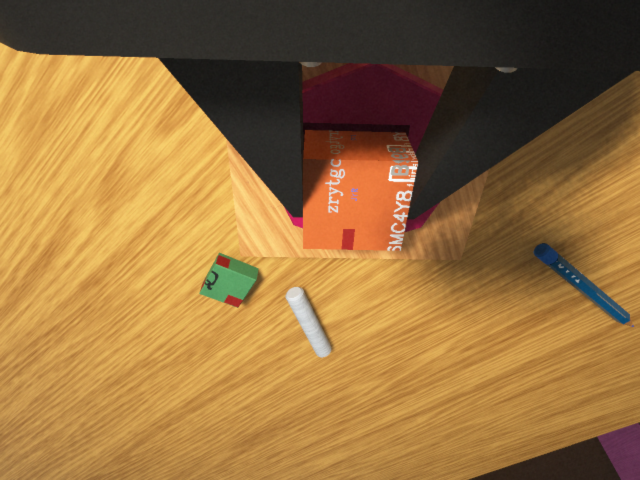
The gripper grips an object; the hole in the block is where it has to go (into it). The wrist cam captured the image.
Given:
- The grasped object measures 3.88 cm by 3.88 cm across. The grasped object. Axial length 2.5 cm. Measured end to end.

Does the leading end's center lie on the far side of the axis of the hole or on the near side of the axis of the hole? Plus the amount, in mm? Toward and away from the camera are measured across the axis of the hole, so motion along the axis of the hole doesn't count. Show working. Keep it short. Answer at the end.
Leading end at (351,176), hole at (351,172)
Gap along the axis ≈ 1.5 mm
Pushed straight in, it lands at (351,174)
Its miss has a component of 1.5 px to the far side
Scale that way ≈ 2.13 px/mm
Offset = 1.5 / 2.13 = 0.7 mm
Final answer: far side, 0.7 mm
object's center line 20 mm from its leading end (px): (355,201)
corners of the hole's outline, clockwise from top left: (300,122), (410,125), (394,215), (300,213)
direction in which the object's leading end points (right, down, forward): [0.00, -0.61, 0.79]
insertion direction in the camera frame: [-0.01, -0.61, 0.79]
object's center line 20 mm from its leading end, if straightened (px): (355,201)
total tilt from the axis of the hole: 0 deg
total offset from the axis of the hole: 0.7 mm
